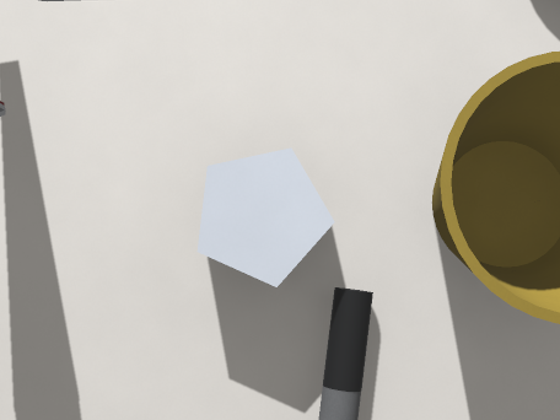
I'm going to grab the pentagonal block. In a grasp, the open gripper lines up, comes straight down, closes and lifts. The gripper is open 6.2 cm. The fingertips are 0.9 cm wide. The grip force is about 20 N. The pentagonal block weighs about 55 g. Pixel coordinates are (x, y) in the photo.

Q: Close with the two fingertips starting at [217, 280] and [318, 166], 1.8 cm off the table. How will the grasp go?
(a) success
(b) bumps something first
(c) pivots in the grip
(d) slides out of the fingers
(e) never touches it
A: a
